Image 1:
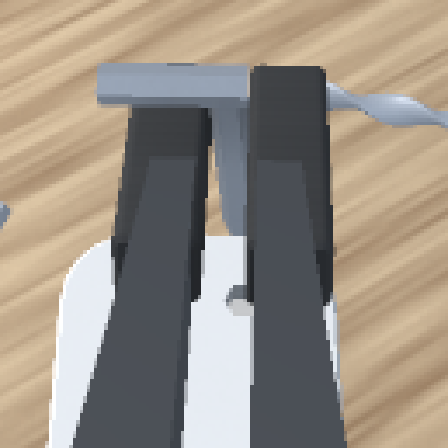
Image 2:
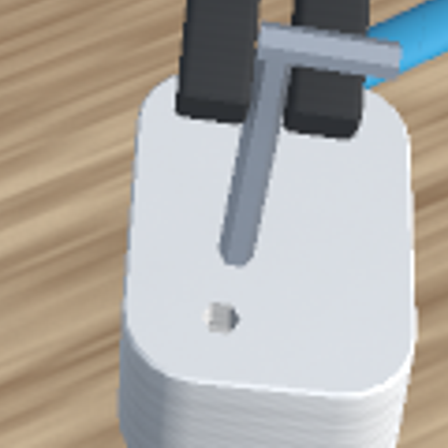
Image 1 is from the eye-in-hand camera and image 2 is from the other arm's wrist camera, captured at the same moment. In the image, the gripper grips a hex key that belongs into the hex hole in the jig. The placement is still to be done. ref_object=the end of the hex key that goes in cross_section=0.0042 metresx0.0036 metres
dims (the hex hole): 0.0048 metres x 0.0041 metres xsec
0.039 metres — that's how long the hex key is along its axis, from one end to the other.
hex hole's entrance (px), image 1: (242, 300)
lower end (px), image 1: (240, 221)
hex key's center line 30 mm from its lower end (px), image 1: (229, 114)
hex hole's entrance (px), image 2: (220, 318)
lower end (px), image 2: (235, 254)
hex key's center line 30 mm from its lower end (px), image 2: (270, 83)
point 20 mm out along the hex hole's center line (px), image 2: (229, 222)
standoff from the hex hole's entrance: 17.8 mm
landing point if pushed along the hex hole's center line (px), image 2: (227, 338)
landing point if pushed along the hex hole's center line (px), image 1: (235, 279)
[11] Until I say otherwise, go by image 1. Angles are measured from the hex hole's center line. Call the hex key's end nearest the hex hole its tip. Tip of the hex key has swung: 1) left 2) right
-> 2
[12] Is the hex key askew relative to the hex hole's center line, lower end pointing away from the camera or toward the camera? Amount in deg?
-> away, 4 degrees
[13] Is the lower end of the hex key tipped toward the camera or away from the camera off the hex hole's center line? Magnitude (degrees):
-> away, 4 degrees
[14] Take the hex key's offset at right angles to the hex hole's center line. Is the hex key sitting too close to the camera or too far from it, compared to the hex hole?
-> Too far
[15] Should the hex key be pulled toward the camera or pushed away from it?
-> pulled
